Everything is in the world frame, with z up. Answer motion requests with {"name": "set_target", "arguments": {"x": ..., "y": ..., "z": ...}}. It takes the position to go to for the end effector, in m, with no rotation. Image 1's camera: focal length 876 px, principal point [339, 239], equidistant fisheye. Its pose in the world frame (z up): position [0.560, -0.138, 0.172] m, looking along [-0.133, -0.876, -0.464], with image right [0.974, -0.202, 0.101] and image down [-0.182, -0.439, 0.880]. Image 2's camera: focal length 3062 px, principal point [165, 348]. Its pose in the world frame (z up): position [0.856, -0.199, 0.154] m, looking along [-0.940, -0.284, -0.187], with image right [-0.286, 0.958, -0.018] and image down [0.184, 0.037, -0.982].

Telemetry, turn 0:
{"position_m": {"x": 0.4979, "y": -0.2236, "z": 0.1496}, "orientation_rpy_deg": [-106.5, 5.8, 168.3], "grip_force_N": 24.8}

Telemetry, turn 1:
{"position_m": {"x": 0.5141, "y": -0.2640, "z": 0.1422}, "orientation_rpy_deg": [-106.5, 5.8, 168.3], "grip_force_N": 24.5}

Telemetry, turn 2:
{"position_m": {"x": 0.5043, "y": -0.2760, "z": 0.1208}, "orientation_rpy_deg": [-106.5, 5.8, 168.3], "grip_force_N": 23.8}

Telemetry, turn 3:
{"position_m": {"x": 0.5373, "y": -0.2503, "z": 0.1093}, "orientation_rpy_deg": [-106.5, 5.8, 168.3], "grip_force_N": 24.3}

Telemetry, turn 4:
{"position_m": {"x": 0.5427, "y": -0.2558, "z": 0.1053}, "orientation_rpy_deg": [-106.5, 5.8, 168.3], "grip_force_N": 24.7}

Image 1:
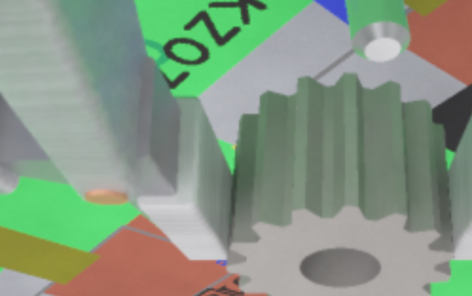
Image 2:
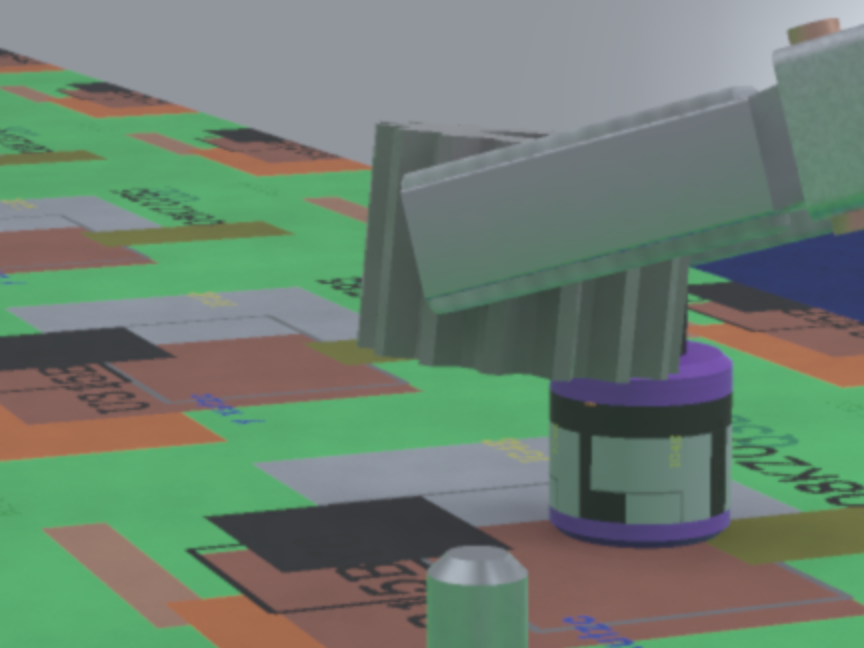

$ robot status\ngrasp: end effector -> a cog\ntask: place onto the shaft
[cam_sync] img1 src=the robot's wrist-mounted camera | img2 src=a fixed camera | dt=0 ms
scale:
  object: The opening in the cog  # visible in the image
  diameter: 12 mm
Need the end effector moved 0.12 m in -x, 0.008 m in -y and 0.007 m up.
{"name": "set_target", "arguments": {"x": 0.4227, "y": -0.2638, "z": 0.1123}}
